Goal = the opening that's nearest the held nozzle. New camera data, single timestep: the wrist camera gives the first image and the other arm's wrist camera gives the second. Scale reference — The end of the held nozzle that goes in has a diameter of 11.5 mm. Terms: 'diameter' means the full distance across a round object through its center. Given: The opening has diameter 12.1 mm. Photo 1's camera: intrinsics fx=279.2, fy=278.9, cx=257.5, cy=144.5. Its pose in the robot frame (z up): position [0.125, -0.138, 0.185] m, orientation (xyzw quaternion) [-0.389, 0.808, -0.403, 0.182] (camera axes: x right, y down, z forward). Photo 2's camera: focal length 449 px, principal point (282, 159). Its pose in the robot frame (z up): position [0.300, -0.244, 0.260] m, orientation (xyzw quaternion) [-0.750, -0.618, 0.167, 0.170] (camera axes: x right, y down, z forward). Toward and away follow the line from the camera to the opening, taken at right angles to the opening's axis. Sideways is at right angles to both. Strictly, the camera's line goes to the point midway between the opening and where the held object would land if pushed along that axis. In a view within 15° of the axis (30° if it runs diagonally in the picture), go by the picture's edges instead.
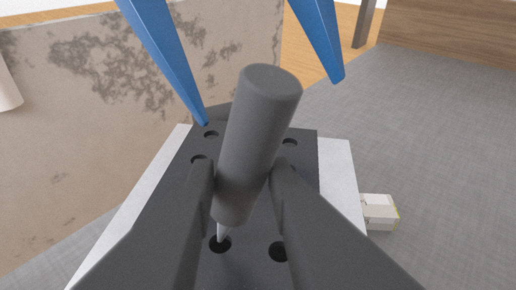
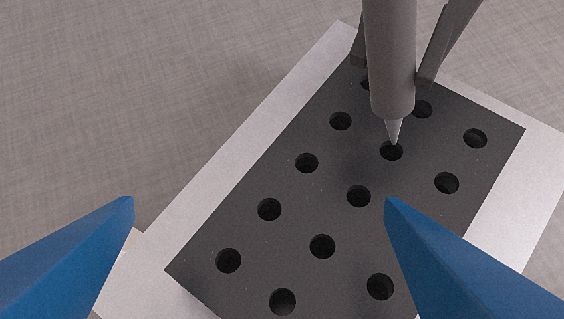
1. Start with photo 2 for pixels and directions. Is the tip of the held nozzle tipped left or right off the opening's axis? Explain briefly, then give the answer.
Tip at (394, 143)
50 mm back along its center line: (391, 68)
If it were straight, that would be at (416, 81)
The difference has a component of 28.4 px left
At about 2.49 px/mm, that's 28.4 / 2.49 = 11.4 mm
Its upper end leans asin(11.4 / 50) = 13° that way, so its tip points right
Answer: Right
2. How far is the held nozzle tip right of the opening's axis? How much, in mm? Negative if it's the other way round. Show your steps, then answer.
Tip at (394, 143), opening at (391, 150)
Gap along the axis ≈ 4.9 mm
Pushed straight in, it lands at (392, 147)
Its miss has a component of 0.0 px right
Scale that way ≈ 2.0 px/mm
Offset = 0.0 / 2.0 = 0.0 mm
Answer: 0.0
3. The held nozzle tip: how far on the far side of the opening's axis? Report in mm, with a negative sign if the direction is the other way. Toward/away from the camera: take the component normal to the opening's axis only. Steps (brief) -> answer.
Photo 2: tip at (394, 143), opening at (391, 150)
Photo 1: tip at (219, 240), opening at (220, 243)
Let g be the gap along the axis, d the offset away from photo 2's camera, and s the offset to the right in photo 2
s ≈ 0.0 mm
In photo 2 it looks 4.0 mm out along the axis: 0.51 g + 0.86 d = 4.0
In photo 1 it looks 1.2 mm out along the axis: 0.55 g - 0.83 d + 0.09 s = 1.2
Solving: g = 4.9 mm, d = 1.8 mm
Answer: 1.8
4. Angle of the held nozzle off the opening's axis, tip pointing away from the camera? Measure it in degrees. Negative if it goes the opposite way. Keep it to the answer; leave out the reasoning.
-5
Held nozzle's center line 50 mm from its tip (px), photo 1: (241, 175)
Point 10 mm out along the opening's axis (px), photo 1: (219, 231)
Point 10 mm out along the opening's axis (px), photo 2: (394, 140)
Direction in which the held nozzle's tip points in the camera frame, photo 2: [0.21, 0.60, 0.77]
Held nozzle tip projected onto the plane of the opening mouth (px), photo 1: (220, 246)
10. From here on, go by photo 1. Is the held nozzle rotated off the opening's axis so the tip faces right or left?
Left
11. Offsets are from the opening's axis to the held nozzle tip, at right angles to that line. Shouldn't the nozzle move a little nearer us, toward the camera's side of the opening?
No
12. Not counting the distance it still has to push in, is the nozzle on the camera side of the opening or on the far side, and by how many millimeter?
On the camera side, 1.8 mm.
